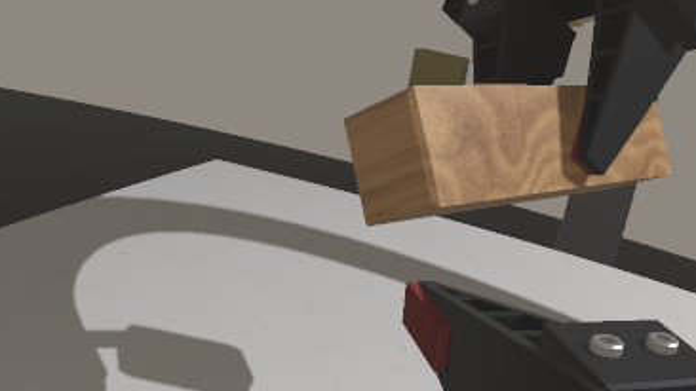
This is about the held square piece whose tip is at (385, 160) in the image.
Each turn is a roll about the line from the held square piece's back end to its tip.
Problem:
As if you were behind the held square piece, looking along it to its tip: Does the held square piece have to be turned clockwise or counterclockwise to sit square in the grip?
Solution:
Counterclockwise
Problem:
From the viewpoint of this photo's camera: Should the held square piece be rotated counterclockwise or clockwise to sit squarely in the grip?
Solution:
Clockwise
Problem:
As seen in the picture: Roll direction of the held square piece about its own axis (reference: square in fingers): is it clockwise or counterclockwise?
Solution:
Counterclockwise
